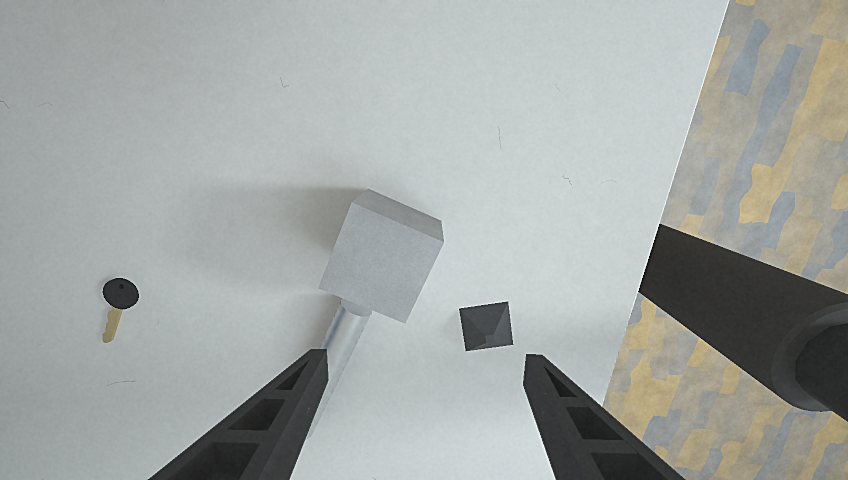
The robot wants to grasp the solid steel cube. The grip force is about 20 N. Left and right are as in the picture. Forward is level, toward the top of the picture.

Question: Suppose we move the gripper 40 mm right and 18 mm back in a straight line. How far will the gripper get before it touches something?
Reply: All the way
